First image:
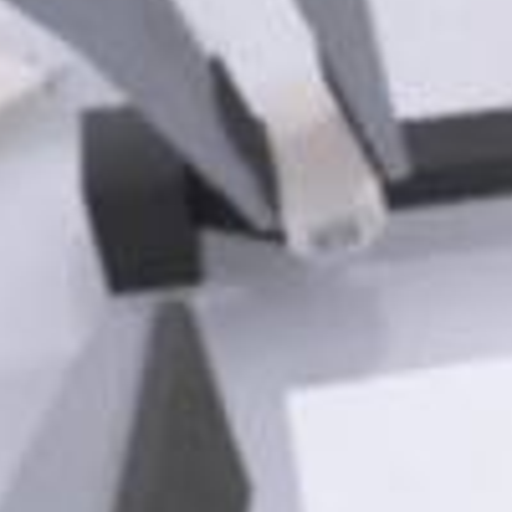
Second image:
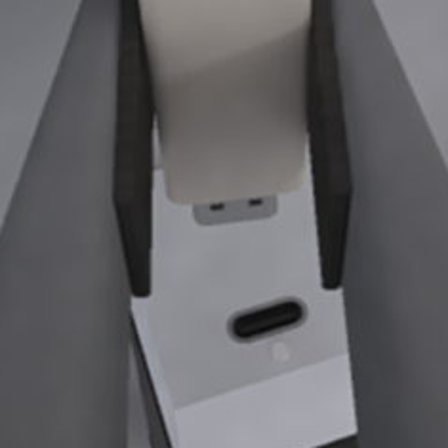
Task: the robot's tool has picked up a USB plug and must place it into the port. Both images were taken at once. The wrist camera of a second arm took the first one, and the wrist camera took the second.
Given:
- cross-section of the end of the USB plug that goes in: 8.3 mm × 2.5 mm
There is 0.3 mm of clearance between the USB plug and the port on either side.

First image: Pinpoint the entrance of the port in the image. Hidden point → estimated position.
[406, 414]

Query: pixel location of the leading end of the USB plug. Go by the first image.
[342, 260]

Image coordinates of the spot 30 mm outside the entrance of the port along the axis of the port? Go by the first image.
[372, 253]

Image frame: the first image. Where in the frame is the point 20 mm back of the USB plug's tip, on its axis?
[324, 170]

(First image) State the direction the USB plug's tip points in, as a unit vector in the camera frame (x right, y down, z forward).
[0.26, 0.68, -0.69]

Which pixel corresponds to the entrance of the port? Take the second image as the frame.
[267, 319]

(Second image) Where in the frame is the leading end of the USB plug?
[235, 213]

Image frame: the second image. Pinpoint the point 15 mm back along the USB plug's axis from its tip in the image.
[230, 118]

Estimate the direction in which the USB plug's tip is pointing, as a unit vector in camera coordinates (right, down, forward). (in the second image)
[0.03, 0.67, 0.74]

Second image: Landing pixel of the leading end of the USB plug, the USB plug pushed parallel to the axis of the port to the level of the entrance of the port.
[237, 338]

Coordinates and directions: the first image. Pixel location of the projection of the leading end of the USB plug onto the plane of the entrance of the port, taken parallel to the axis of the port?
[371, 413]

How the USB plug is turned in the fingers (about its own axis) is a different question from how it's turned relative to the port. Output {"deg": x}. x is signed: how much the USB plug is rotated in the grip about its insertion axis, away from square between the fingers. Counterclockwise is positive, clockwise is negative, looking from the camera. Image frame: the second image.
{"deg": 5}

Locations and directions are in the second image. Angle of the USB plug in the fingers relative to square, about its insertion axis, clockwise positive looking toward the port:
-5°

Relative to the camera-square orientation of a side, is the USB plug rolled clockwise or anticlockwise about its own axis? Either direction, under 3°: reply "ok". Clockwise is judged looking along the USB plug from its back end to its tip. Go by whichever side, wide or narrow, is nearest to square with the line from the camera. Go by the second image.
Anticlockwise

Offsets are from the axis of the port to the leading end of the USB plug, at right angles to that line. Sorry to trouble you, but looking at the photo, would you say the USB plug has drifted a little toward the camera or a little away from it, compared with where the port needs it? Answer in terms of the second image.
toward

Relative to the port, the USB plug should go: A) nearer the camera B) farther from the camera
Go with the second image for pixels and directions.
B

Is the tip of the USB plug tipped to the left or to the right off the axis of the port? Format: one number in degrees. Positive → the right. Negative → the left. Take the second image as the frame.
1

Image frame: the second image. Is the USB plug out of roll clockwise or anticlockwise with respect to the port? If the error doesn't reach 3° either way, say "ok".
Clockwise

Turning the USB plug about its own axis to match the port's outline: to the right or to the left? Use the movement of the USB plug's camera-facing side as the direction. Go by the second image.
Right

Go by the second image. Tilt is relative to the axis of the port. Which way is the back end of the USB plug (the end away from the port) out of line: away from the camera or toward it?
Away from the camera

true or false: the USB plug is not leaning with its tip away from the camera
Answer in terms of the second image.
true

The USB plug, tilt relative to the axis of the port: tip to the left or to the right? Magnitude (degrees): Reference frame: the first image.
0°

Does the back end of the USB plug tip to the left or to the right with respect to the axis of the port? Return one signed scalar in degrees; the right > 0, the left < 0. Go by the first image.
0

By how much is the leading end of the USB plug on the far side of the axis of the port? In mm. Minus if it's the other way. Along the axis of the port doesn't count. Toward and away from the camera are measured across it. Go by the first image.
-1
